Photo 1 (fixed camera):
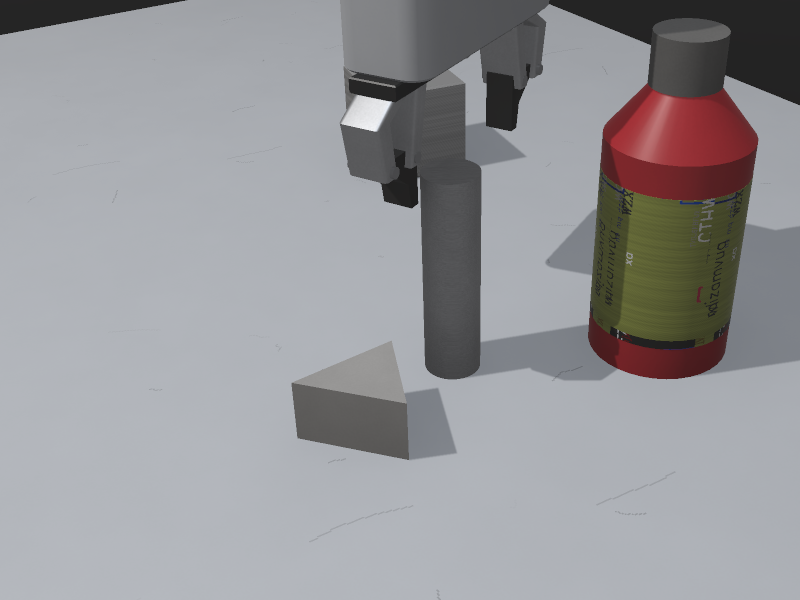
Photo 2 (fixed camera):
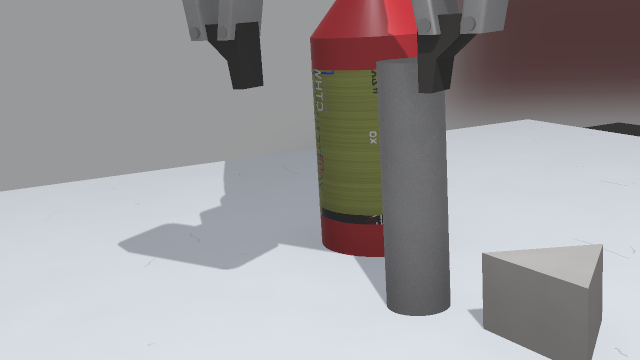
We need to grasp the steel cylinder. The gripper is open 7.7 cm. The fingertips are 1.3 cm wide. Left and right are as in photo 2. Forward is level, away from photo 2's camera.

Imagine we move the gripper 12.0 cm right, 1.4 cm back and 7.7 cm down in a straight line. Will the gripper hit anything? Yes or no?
Yes
